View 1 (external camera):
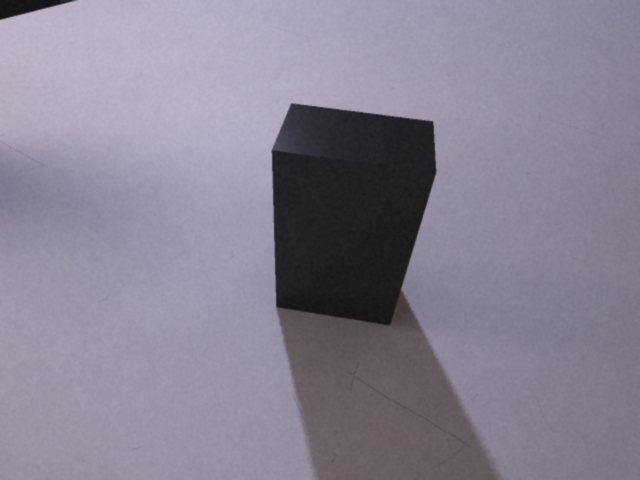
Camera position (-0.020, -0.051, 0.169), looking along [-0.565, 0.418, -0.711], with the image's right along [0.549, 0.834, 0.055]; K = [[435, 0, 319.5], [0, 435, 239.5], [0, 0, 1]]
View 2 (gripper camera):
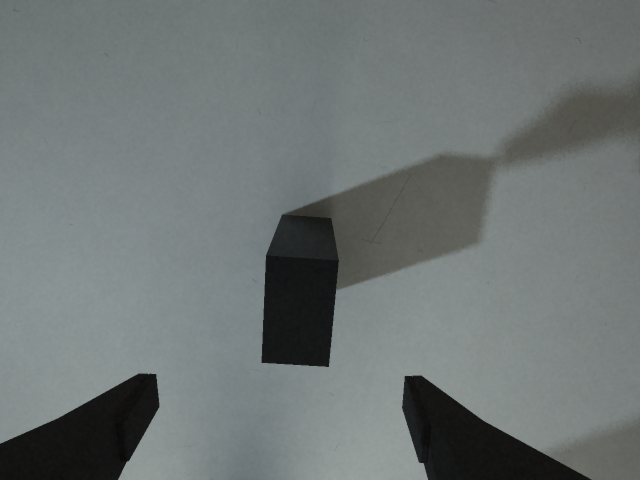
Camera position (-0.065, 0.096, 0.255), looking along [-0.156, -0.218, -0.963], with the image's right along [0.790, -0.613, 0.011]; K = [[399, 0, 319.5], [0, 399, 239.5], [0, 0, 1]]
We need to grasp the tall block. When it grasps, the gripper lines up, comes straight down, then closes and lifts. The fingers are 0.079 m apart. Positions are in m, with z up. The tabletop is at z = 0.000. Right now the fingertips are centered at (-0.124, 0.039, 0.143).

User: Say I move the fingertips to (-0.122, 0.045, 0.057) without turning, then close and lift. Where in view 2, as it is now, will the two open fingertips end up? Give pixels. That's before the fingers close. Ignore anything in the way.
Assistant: (215, 277) and (364, 279)

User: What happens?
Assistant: It's held firmly, and lifts cleanly.
